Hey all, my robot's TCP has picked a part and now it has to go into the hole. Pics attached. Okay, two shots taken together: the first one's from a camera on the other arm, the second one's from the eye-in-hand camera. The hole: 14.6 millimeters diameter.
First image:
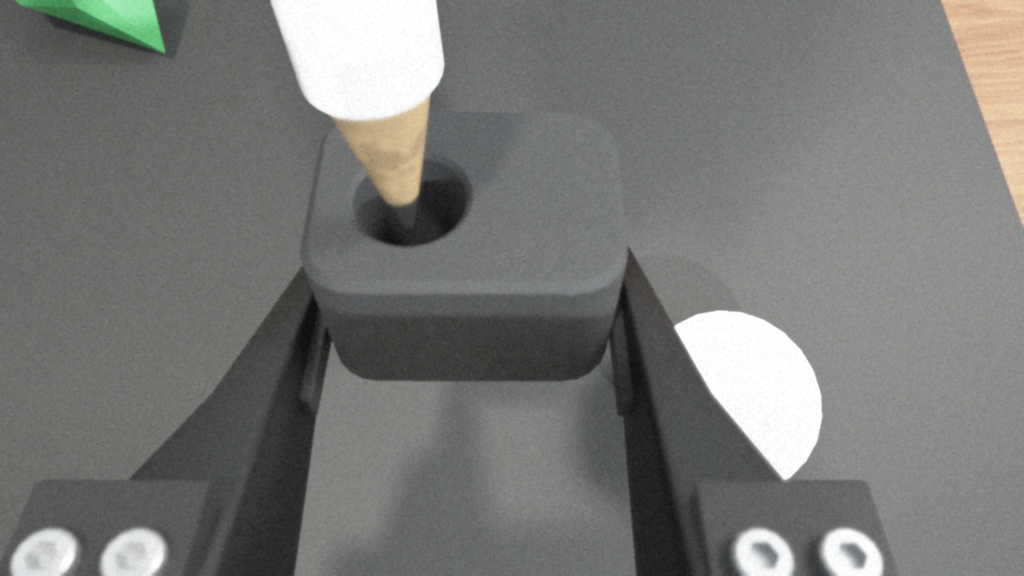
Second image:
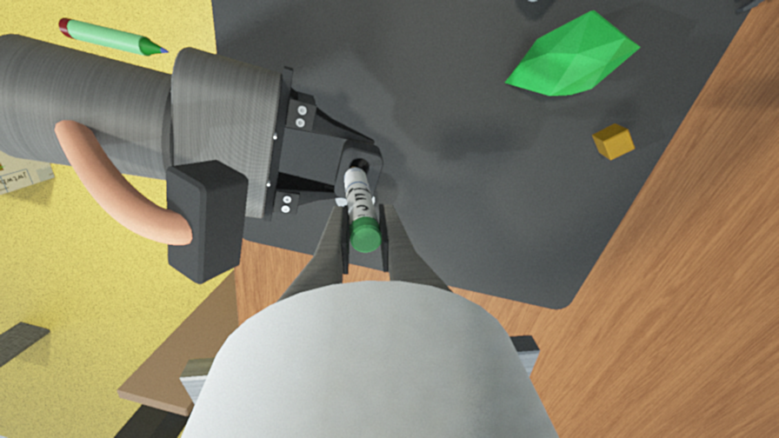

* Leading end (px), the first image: (408, 223)
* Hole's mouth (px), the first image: (409, 196)
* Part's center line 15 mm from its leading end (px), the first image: (387, 134)
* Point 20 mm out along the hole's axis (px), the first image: (389, 73)
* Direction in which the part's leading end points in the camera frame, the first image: [0.04, 0.57, 0.82]
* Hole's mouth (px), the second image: (359, 168)
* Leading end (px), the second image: (353, 166)
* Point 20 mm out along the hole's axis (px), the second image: (360, 178)
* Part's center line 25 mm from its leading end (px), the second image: (355, 178)
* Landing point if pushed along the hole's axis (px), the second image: (353, 166)
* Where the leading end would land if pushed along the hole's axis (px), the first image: (408, 225)

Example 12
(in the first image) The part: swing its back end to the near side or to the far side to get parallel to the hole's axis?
Near side

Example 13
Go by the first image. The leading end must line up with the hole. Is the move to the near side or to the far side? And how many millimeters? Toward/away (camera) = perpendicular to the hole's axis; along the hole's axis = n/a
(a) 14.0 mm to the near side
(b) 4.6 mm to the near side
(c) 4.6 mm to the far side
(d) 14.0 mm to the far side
c

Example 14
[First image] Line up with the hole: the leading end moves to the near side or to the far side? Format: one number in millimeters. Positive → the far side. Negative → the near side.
4.6

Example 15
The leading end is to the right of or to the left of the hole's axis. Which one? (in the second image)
Left

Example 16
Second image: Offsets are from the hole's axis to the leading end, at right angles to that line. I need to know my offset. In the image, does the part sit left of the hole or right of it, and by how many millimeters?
Left of it, 4.5 mm
